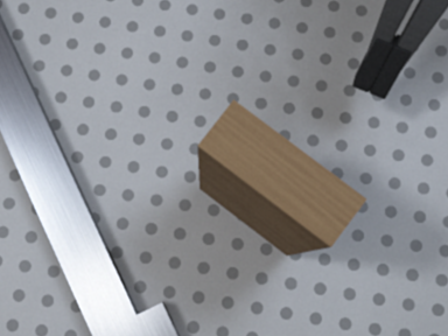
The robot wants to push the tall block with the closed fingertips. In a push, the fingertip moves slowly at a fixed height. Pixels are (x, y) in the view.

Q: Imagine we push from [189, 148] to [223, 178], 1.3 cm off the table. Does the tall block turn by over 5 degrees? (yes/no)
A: no
